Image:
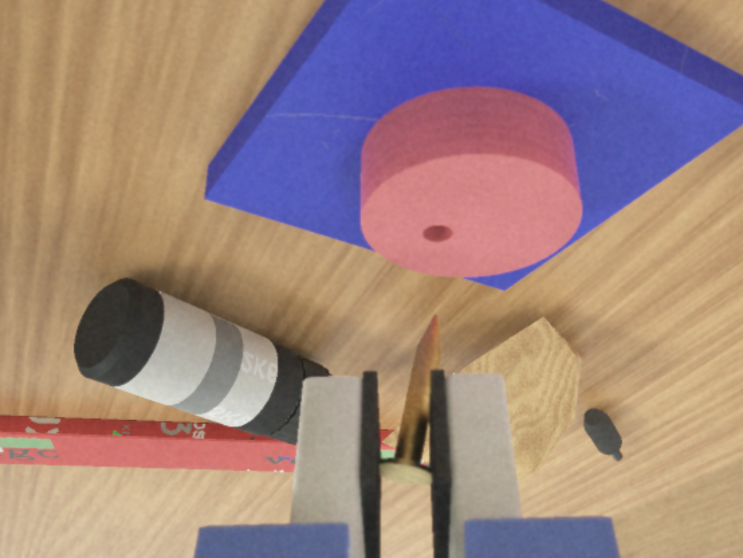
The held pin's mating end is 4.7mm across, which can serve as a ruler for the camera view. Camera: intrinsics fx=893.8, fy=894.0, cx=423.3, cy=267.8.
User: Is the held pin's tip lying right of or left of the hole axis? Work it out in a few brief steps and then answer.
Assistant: Tip at [436, 315], hole at [437, 233]
Gap along the axis ≈ 17.0 mm
Pushed straight in, it lands at [432, 237]
Its miss has a component of 5.1 px left
Scale that way ≈ 5.24 px/mm
Offset = 5.1 / 5.24 = 1.0 mm
So: left
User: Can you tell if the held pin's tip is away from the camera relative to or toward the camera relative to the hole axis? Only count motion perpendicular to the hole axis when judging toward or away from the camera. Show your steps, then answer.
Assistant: Tip at [436, 315], hole at [437, 233]
Gap along the axis ≈ 17.0 mm
Pushed straight in, it lands at [432, 237]
Its miss has a component of 3.2 px away from the camera
Scale that way ≈ 2.83 px/mm
Offset = 3.2 / 2.83 = 1.1 mm
So: away
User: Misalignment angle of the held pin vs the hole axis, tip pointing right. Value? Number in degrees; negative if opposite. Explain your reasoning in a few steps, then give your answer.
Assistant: Tip at [436, 315]
20 mm back along its center line: [415, 418]
If it were straight, that would be at [440, 420]
The difference has a component of 24.4 px left
At about 5.87 px/mm, that's 24.4 / 5.87 = 4.2 mm
Its rear end leans asin(4.2 / 20) = 12° that way, so its tip points right
So: 12
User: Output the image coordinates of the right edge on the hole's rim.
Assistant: [453, 232]
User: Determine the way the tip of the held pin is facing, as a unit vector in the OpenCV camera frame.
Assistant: [0.18, -0.85, 0.49]
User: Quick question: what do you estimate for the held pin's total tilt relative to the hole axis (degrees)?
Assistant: 12
